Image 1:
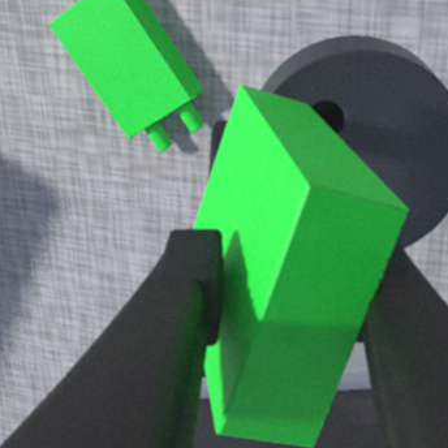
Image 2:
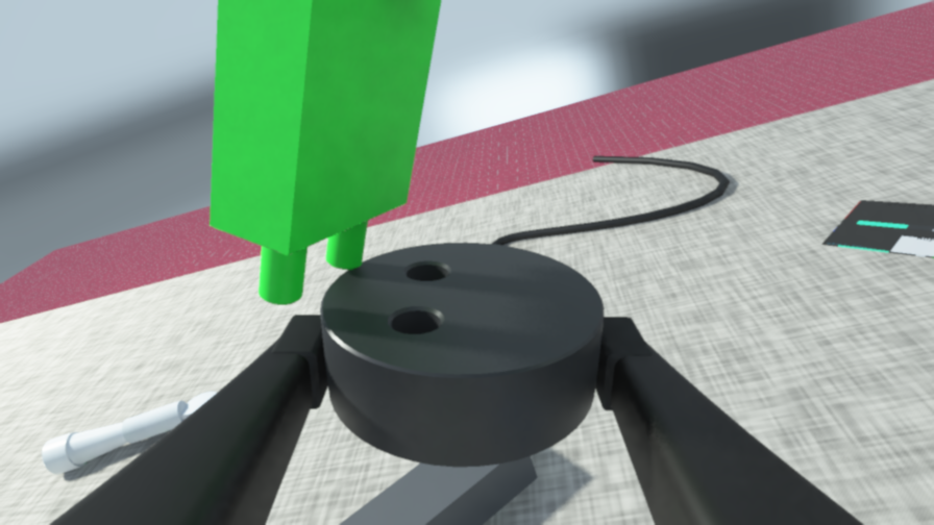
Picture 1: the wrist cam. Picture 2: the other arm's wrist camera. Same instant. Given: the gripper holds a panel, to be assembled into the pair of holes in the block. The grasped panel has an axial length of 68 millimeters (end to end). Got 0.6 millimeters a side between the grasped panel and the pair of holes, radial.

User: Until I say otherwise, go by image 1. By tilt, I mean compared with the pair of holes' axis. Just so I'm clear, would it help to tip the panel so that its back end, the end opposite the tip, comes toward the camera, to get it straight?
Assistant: No

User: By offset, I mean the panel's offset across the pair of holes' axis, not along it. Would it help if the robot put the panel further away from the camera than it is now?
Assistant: Yes

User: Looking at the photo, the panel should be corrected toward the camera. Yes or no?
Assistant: No

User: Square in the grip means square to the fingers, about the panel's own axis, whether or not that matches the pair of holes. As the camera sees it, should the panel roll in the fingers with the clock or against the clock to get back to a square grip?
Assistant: against the clock

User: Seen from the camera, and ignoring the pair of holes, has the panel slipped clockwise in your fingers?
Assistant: Yes

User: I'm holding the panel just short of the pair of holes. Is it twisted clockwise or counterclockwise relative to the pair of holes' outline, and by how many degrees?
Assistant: Clockwise, 20 degrees.

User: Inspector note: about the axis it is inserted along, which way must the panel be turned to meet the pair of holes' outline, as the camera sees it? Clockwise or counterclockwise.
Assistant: counterclockwise

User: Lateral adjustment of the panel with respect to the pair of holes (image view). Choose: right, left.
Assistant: Right

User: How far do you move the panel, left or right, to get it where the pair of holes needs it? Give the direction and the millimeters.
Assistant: 19 mm right

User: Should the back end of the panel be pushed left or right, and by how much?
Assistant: Left, 11°
